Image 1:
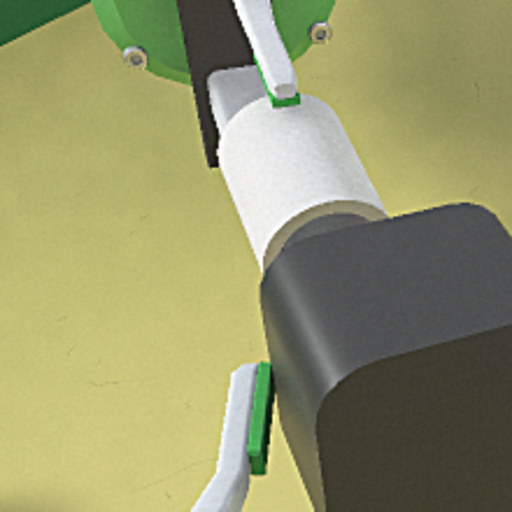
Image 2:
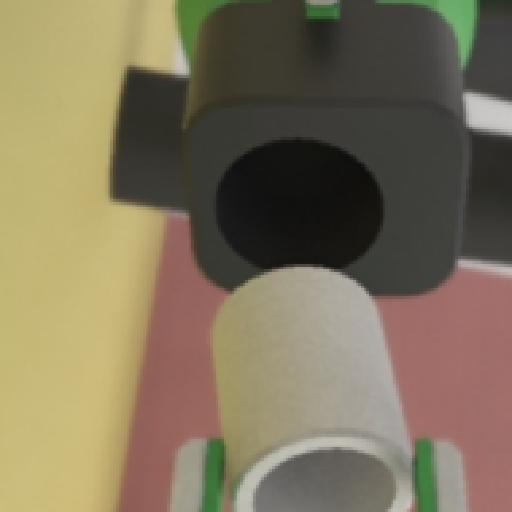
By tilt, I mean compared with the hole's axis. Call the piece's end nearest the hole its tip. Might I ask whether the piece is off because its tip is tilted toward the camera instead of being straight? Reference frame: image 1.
No
